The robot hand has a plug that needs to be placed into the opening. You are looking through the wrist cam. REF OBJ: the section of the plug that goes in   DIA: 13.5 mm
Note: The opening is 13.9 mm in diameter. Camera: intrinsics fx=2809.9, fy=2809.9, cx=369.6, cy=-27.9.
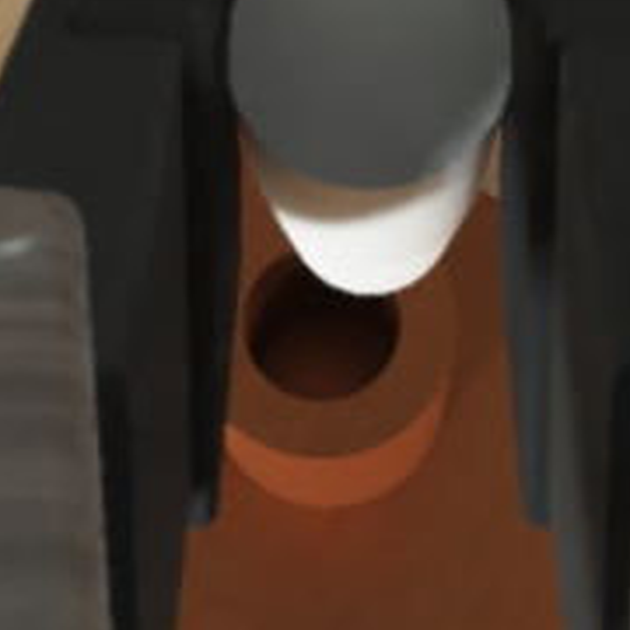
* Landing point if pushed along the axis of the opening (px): (370, 376)
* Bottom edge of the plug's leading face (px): (370, 292)
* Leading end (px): (370, 212)
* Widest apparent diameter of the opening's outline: 158 px
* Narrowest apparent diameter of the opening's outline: 156 px
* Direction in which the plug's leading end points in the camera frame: [0.00, 0.30, 0.96]

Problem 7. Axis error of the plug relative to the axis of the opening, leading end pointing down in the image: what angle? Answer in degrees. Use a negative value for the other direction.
1
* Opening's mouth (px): (321, 322)
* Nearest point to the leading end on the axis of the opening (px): (302, 138)
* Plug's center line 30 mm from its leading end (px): (370, 89)

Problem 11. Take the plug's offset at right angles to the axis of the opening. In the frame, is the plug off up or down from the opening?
down

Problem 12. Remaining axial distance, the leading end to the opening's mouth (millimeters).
Unclear from nearly end-on: roughly 62 to 88 mm. A side view would settle it.
